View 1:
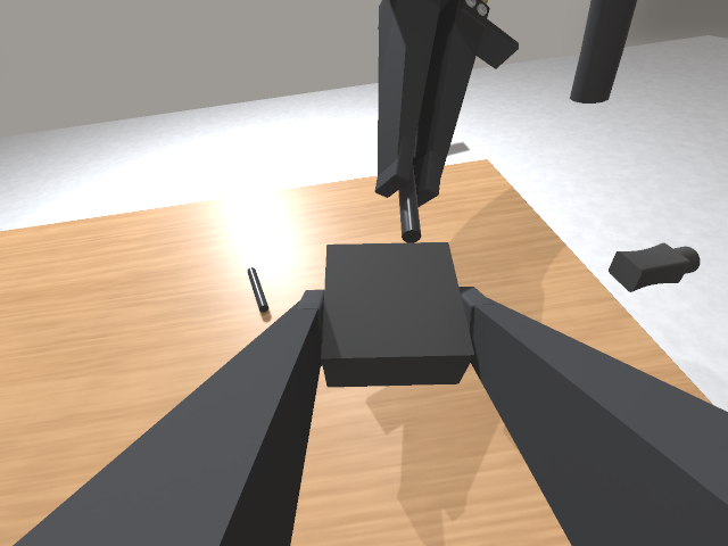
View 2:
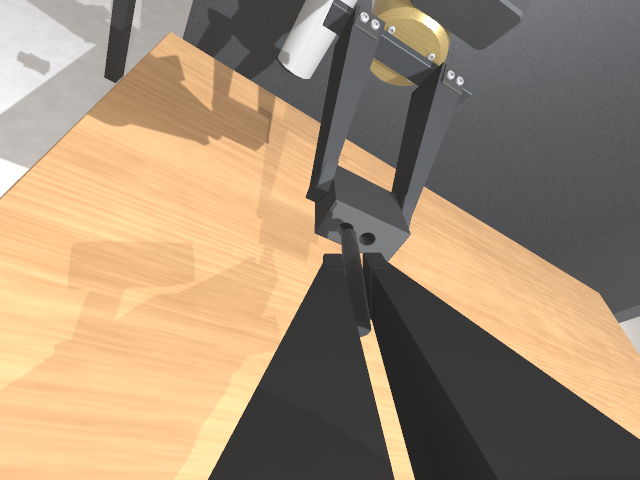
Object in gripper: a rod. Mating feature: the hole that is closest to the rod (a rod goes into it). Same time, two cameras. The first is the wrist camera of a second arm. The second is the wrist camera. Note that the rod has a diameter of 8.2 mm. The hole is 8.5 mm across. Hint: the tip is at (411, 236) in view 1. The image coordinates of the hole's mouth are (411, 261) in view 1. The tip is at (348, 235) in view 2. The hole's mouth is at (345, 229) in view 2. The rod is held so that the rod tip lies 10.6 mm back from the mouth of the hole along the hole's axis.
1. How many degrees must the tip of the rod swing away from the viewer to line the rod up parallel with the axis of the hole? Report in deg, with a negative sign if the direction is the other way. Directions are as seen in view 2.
-2
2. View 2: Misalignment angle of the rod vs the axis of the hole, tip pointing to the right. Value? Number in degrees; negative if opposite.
1
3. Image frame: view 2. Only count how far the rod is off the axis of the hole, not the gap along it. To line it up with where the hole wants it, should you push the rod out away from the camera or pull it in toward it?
Push out
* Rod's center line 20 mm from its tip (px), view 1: (408, 203)
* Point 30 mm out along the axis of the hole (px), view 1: (404, 212)
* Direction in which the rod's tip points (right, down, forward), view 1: [-0.01, 0.80, -0.60]
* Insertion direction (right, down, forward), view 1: [0.03, 0.79, -0.62]
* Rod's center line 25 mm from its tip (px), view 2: (352, 267)
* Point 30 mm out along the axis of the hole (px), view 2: (349, 267)
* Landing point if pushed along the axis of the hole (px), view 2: (347, 223)
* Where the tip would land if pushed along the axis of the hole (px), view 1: (414, 255)
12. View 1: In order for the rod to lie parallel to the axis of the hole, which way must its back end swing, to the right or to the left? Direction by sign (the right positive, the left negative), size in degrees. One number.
-2
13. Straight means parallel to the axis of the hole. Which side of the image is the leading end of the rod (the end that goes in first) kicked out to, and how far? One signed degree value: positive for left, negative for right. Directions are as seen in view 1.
2°
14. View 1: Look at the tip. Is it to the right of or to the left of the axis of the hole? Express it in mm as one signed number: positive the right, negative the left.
1.6
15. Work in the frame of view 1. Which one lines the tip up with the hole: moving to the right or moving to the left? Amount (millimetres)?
1.6 mm left
